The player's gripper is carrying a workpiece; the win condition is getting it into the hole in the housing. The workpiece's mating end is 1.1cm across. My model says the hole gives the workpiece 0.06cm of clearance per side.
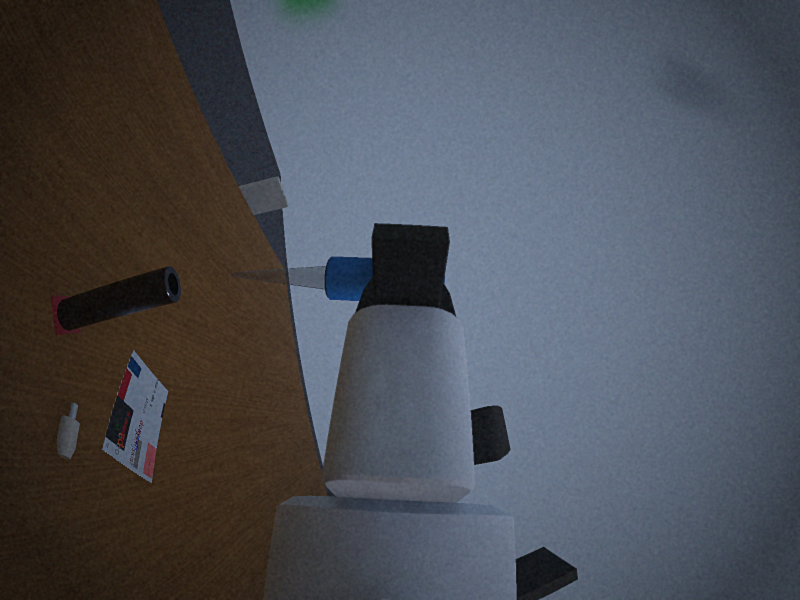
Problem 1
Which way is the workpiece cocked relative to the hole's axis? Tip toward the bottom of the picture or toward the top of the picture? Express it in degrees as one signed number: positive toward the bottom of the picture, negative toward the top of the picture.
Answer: -12

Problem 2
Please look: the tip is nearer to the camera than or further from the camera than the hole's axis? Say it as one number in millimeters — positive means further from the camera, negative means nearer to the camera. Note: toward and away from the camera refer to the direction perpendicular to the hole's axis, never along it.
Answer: -3

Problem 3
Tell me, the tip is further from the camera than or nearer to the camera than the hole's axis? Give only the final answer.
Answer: Nearer

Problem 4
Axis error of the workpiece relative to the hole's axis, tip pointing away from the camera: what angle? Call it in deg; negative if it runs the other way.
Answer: 17

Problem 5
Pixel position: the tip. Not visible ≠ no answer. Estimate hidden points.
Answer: (232, 274)

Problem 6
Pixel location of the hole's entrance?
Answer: (173, 284)

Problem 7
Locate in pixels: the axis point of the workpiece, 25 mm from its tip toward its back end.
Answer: (276, 276)

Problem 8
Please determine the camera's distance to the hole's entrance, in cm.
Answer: 18.2 cm

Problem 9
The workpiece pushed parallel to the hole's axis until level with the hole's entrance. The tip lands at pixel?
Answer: (171, 289)
